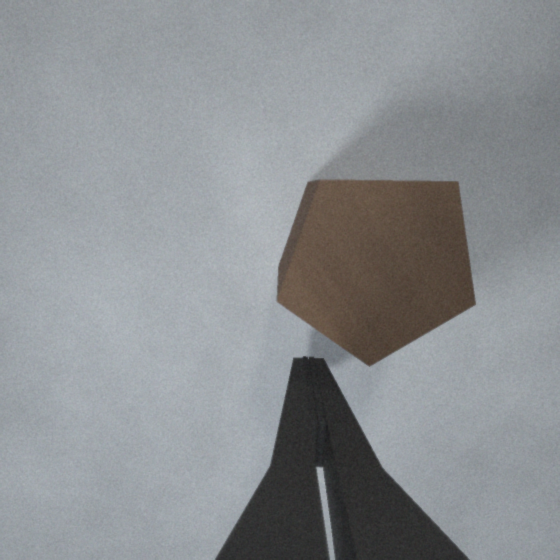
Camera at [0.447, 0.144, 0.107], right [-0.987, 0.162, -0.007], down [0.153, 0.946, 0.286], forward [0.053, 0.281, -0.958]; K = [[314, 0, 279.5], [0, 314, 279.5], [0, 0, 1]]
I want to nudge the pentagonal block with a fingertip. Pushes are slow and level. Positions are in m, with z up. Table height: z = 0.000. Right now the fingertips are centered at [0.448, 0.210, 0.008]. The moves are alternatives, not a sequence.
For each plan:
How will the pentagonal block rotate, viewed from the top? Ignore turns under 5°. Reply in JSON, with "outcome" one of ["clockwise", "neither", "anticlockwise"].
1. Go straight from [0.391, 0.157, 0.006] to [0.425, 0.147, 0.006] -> {"outcome": "anticlockwise"}
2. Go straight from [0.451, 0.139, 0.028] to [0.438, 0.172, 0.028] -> {"outcome": "anticlockwise"}
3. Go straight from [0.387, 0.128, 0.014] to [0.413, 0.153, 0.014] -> {"outcome": "neither"}
